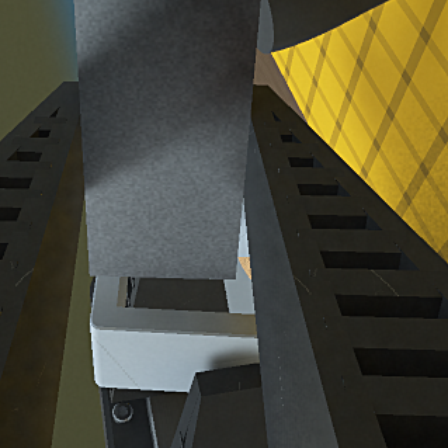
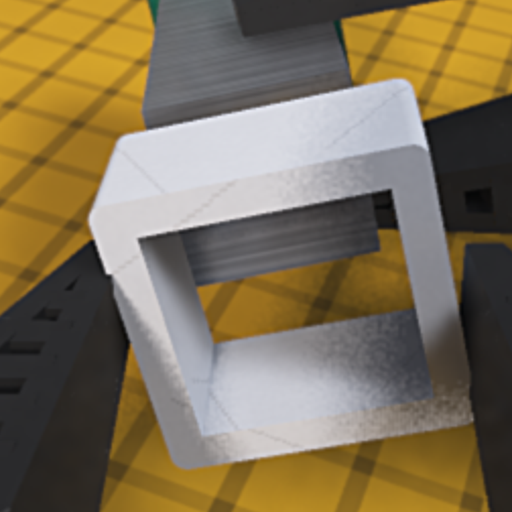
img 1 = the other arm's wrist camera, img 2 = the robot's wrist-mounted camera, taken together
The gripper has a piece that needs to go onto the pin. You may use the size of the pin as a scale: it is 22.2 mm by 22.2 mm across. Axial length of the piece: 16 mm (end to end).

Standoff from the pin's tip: 3.6 mm
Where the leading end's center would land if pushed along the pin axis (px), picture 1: [194, 233]
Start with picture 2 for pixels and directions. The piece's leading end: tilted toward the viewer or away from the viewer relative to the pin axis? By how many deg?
Toward, 1°
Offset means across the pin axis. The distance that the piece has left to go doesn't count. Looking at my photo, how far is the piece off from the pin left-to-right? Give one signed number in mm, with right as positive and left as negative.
+2.1 mm
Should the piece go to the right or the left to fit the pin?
It should go to the left.
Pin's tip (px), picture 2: [265, 183]
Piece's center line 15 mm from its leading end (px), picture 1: [191, 304]
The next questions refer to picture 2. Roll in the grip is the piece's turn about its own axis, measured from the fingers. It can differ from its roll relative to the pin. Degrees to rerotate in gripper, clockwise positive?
+13°
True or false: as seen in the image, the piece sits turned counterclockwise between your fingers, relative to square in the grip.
True
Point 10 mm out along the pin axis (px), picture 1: [162, 267]
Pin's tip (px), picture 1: [163, 224]
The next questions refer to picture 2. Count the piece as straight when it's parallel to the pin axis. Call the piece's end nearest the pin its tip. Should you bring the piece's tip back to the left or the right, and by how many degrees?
The left, 4°
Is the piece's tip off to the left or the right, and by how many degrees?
The right, 4°
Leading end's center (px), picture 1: [194, 248]
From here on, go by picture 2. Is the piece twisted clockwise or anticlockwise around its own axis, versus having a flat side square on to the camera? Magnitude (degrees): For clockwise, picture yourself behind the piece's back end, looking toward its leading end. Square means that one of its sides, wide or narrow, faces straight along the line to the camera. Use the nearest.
Anticlockwise, 13°
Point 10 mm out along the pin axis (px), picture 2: [270, 226]
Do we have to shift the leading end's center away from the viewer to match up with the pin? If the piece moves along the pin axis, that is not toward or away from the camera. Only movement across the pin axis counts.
No
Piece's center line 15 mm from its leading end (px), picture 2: [290, 314]
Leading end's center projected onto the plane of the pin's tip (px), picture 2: [289, 221]
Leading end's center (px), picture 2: [291, 237]
